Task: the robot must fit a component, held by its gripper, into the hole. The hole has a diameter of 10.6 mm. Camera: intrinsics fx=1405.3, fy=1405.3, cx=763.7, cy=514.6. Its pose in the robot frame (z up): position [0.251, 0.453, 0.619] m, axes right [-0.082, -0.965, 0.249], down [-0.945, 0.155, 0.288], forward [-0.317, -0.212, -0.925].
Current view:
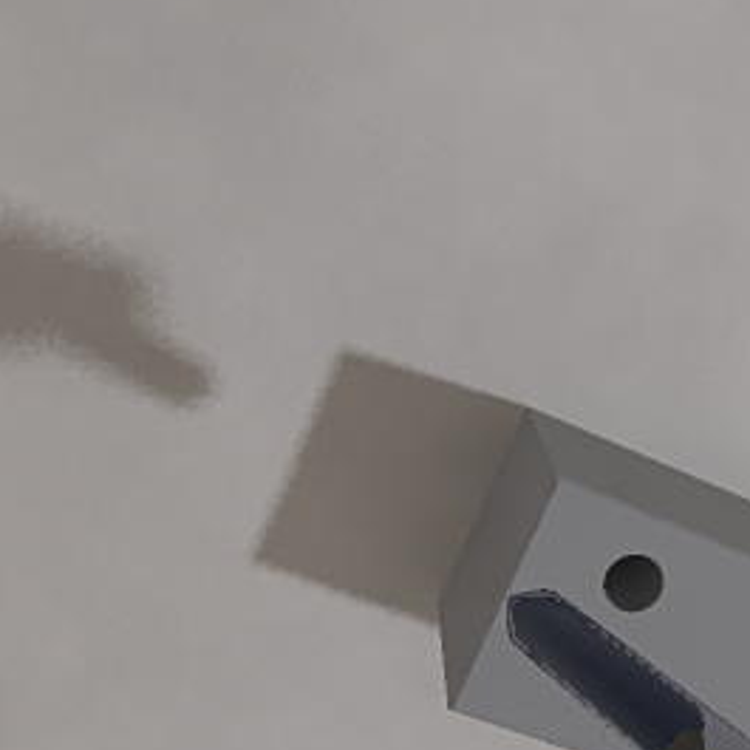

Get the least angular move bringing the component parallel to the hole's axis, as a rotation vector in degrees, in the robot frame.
[-18, 3, 0]
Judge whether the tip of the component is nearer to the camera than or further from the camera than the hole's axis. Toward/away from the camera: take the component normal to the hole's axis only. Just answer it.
Nearer
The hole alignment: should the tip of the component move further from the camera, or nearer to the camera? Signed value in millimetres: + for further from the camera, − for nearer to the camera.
13.5
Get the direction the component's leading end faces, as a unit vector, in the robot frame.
[0.05, 0.31, -0.95]
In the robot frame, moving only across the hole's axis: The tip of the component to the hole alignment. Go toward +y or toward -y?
-y
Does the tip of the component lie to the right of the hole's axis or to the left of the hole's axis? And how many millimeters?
Left, 18.8 mm
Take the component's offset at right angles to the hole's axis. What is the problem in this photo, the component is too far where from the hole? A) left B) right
A
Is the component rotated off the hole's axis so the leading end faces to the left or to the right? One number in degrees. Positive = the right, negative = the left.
-17
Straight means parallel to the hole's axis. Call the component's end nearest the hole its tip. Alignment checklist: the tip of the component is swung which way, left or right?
left
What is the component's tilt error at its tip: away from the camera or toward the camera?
The tip is off by 7° toward the camera.
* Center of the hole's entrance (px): [633, 583]
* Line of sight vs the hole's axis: 22°
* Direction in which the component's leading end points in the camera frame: [-0.54, -0.27, 0.80]
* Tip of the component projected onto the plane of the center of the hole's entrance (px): [502, 552]
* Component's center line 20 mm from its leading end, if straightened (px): [526, 651]
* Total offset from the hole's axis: 23.2 mm
